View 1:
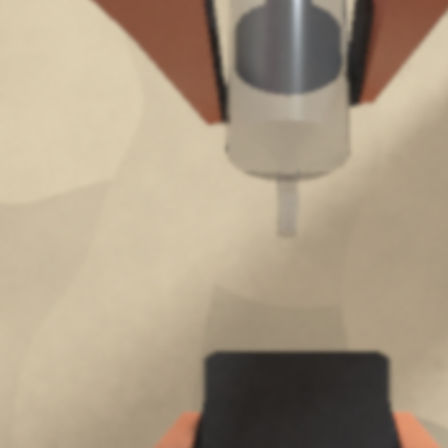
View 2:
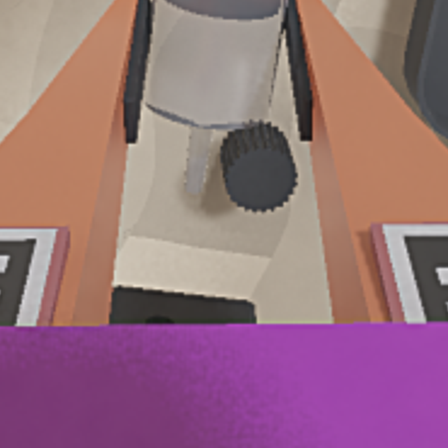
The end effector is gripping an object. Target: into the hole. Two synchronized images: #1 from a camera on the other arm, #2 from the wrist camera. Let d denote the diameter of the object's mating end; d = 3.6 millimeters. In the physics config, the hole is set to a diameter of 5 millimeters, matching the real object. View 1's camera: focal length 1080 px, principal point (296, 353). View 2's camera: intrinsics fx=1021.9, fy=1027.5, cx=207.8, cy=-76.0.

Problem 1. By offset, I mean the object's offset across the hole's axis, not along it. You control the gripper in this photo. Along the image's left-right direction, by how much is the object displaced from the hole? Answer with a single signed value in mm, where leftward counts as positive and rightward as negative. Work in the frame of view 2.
-2 mm

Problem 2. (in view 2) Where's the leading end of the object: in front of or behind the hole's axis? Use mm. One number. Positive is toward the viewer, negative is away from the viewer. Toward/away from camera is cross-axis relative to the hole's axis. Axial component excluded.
0
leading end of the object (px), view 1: (287, 234)
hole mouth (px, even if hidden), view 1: (272, 380)
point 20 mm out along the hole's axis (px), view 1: (273, 256)
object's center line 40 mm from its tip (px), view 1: (288, 15)
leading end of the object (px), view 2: (193, 188)
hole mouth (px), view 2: (160, 325)
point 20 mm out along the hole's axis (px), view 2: (176, 209)
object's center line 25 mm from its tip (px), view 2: (215, 34)
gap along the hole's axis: 24 mm
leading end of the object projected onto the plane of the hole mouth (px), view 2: (173, 326)
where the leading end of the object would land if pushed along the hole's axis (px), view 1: (287, 381)
